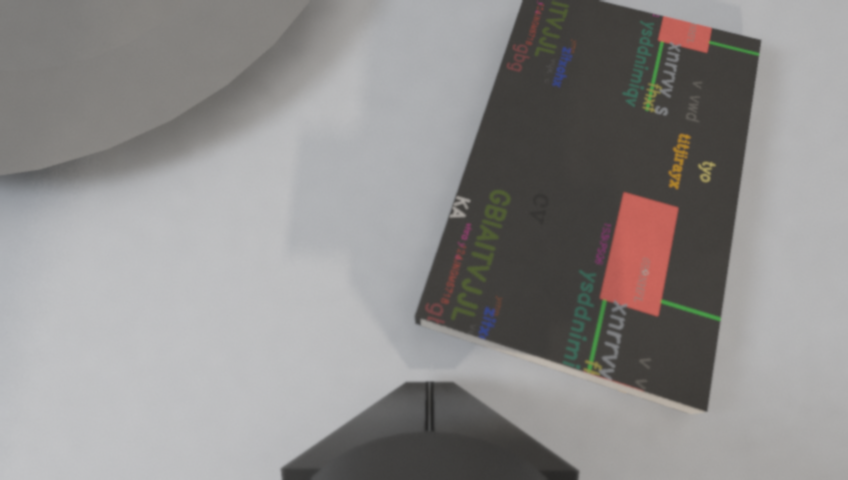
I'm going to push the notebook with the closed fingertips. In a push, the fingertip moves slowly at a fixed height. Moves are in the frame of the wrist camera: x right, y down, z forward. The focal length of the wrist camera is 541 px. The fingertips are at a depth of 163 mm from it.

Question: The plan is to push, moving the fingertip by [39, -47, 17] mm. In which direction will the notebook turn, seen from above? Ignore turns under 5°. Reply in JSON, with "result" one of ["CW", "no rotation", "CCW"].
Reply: {"result": "no rotation"}
